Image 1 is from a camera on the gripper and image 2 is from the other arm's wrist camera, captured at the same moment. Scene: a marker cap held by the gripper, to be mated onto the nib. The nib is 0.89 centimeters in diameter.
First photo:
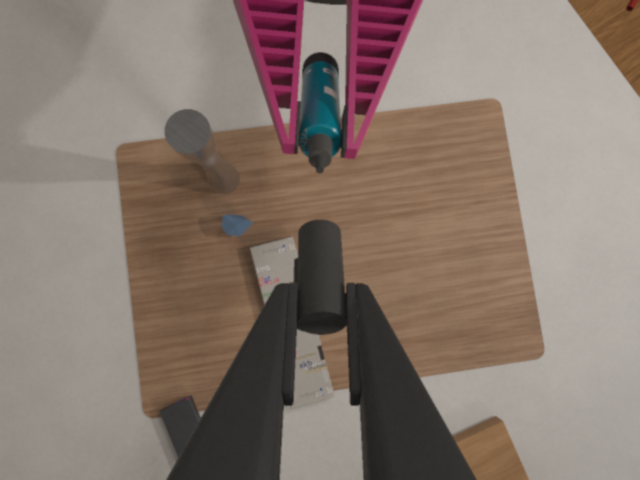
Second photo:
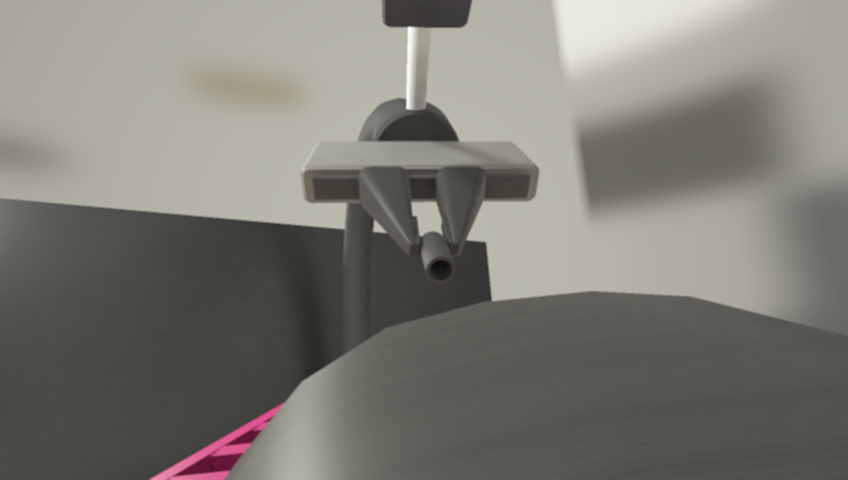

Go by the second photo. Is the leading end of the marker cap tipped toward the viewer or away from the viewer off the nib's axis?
toward
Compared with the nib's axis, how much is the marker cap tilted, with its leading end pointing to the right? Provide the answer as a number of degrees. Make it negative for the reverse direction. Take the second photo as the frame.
3
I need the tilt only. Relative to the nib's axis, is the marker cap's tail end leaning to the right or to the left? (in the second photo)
left
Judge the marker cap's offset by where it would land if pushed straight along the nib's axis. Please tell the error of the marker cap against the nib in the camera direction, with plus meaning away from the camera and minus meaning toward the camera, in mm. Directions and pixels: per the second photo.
-1.0 mm
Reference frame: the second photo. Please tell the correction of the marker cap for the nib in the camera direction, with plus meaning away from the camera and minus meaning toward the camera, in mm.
+1.0 mm
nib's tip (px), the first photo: (319, 170)
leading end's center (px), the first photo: (319, 232)
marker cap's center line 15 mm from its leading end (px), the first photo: (320, 276)
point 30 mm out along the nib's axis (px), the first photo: (319, 236)
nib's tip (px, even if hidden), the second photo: (450, 315)
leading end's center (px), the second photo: (440, 270)
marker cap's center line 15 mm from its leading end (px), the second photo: (436, 255)
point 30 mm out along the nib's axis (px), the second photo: (440, 271)
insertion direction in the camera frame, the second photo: [0.06, 0.46, -0.89]
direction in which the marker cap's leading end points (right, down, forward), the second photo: [0.09, 0.39, -0.92]
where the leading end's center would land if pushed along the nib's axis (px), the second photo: (450, 313)
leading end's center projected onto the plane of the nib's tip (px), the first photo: (319, 168)
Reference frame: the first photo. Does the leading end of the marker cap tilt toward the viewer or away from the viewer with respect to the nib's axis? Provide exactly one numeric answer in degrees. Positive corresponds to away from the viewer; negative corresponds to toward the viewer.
-5
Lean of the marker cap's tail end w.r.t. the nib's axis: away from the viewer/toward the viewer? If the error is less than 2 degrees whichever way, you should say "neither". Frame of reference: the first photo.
away
